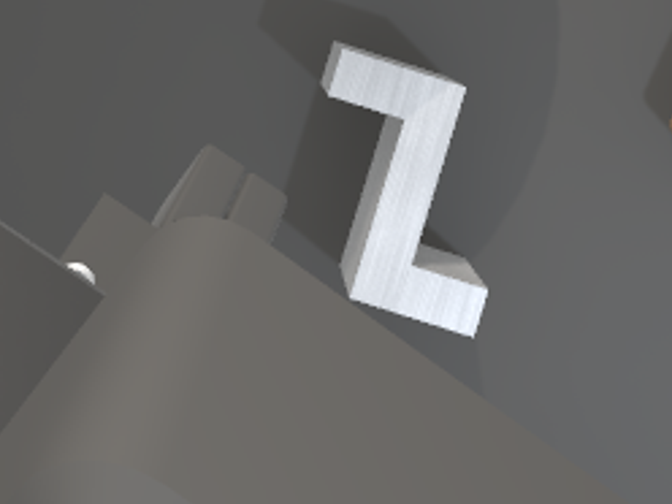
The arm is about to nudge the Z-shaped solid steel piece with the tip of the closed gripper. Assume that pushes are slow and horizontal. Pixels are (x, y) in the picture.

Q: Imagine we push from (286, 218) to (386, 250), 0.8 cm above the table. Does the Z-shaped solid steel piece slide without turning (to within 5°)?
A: No.

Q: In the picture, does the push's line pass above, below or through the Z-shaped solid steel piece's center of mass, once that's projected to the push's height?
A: Below it

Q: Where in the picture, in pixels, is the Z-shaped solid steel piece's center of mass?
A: (399, 180)

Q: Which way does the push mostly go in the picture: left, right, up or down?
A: right
